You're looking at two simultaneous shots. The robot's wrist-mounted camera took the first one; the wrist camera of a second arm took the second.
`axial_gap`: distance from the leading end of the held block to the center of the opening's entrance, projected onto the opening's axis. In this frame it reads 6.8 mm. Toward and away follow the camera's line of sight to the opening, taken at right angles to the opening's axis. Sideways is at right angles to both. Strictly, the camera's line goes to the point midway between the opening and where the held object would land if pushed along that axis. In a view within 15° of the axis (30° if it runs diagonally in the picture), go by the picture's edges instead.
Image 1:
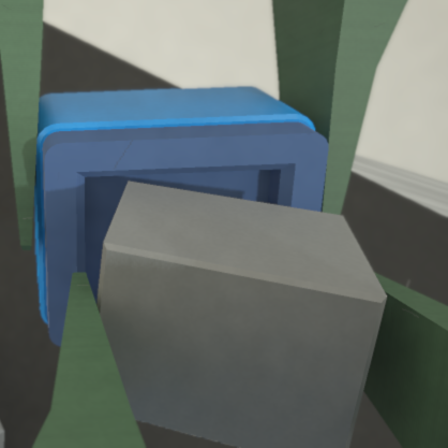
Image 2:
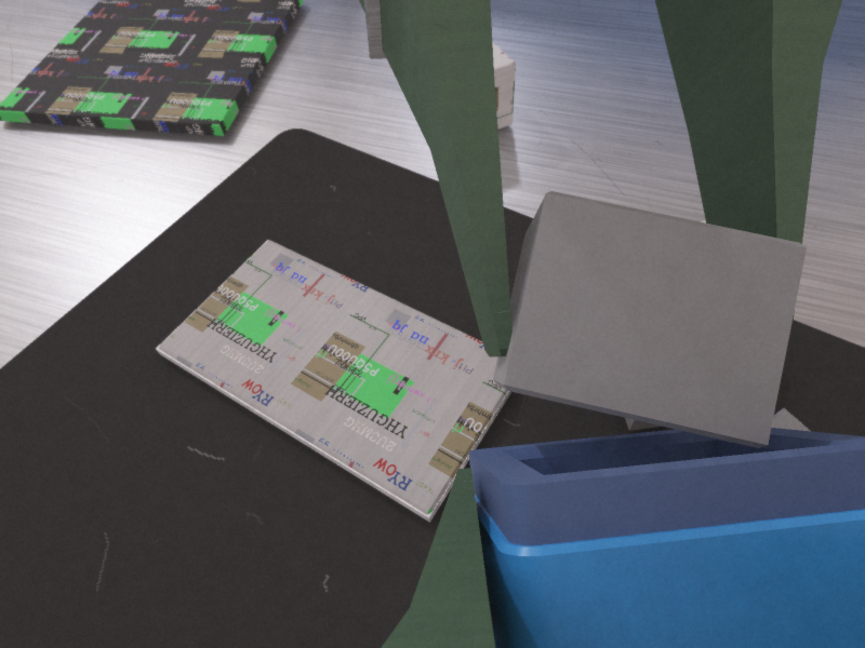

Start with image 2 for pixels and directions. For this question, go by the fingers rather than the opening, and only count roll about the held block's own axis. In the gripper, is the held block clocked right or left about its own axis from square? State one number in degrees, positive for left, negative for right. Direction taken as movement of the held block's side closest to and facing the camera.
+6
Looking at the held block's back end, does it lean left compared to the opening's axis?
no
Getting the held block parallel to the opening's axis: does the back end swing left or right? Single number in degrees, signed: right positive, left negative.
-18
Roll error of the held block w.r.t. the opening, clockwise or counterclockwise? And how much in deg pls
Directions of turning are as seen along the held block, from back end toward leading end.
clockwise, 5°
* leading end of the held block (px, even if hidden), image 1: (218, 266)
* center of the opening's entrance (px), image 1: (182, 246)
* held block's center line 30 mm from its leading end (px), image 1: (220, 352)
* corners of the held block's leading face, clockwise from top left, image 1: (132, 183), (336, 217), (307, 351), (117, 309)
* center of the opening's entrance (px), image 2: (647, 447)
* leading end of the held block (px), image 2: (608, 411)
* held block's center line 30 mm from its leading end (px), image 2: (642, 246)
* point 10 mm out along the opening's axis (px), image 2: (639, 389)
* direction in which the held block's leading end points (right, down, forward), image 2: [-0.22, 0.97, -0.05]
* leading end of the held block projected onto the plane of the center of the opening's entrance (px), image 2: (612, 450)
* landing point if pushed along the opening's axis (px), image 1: (208, 250)
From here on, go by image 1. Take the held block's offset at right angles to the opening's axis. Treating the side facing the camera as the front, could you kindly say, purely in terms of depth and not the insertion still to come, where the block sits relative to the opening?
Behind it
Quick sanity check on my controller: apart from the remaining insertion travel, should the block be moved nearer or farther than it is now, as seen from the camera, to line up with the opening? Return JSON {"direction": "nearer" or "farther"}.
{"direction": "nearer"}
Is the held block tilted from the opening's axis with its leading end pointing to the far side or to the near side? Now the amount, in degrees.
far side, 13°
